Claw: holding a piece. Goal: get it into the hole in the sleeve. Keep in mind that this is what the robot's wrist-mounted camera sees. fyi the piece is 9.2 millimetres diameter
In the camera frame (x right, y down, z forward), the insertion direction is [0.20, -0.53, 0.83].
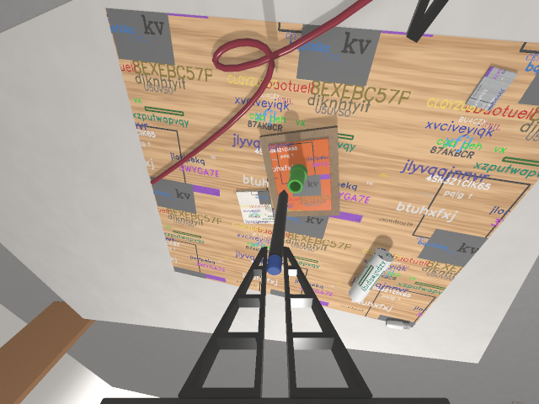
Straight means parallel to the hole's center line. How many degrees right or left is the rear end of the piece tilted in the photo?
6° right.
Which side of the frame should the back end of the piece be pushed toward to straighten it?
Left
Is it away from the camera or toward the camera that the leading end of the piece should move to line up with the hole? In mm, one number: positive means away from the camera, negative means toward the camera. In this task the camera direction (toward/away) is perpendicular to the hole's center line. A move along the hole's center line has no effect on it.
7.8
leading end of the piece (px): (284, 189)
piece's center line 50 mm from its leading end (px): (280, 220)
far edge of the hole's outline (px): (293, 191)
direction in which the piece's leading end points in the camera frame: [0.10, -0.54, 0.84]
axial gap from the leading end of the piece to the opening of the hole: 26.3 mm
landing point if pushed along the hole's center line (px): (288, 178)
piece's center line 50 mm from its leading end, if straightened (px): (274, 219)
